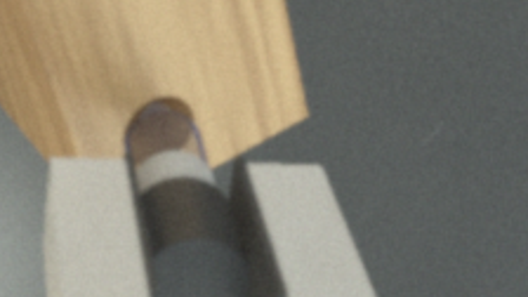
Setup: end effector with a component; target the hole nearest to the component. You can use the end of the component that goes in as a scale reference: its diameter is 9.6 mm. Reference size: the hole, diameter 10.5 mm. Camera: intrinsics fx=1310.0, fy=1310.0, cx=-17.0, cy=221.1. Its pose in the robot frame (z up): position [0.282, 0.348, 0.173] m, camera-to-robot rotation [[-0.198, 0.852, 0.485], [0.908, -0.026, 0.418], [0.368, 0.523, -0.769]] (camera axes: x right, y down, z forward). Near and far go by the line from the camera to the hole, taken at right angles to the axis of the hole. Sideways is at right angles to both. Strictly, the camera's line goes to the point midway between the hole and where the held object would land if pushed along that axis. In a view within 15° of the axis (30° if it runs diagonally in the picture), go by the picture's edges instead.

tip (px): [155, 111]
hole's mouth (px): [159, 131]
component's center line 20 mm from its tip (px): [174, 194]
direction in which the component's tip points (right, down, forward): [0.00, -0.55, 0.83]
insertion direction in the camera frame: [-0.37, -0.52, 0.77]

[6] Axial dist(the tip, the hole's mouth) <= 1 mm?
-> yes
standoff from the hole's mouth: 0.5 mm
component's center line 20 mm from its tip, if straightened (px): [235, 189]
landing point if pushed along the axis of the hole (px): [153, 109]

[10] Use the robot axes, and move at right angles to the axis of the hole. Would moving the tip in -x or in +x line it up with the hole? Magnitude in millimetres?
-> 3.3 mm +x

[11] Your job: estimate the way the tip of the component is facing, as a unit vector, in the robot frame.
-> [-0.07, 0.36, -0.93]

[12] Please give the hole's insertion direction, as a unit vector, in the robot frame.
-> [0.00, 0.00, -1.00]

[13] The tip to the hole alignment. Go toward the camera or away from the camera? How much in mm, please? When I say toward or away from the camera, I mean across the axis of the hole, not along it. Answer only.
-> 3.5 mm away

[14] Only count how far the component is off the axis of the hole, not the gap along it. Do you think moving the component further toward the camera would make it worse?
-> Yes

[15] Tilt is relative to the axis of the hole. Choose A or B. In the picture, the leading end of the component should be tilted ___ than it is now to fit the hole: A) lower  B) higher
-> A

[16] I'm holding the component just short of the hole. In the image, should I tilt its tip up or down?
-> Down

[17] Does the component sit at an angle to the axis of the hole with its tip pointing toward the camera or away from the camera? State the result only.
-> away

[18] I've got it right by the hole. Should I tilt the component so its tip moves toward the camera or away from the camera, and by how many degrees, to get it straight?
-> Tip toward the camera, 15°

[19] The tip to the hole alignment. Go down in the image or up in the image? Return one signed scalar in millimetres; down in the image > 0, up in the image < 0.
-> 1.6

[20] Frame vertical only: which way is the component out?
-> Toward the top

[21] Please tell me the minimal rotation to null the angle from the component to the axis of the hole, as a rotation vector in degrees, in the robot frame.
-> [-21, -4, 0]
